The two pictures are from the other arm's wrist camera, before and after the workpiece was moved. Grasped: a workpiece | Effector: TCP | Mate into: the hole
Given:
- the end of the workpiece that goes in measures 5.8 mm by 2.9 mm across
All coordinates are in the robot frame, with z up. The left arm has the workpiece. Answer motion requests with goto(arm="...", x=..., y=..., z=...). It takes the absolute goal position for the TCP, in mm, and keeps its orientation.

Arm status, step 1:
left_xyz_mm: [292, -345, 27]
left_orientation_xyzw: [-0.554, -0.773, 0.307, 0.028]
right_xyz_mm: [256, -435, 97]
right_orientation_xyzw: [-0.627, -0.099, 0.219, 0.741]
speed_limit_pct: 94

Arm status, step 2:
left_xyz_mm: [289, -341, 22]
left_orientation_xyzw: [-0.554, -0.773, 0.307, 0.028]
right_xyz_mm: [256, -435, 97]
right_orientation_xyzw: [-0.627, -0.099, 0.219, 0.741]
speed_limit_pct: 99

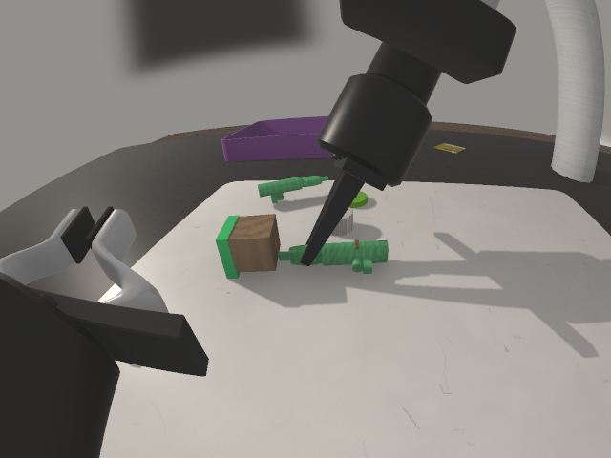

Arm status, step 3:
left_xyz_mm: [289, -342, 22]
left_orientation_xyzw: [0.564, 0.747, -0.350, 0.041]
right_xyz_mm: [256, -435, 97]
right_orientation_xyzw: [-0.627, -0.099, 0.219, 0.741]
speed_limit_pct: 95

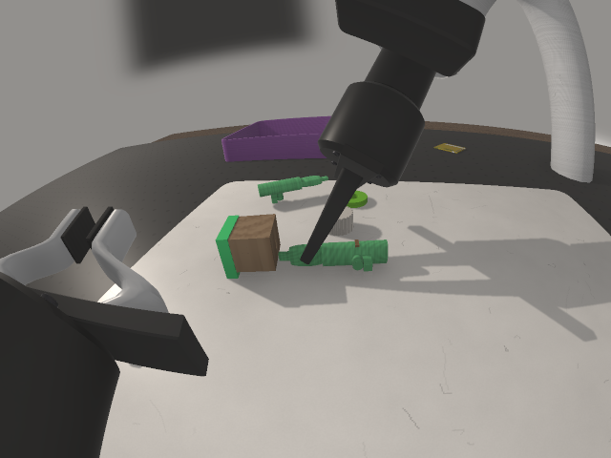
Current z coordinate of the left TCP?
22 mm
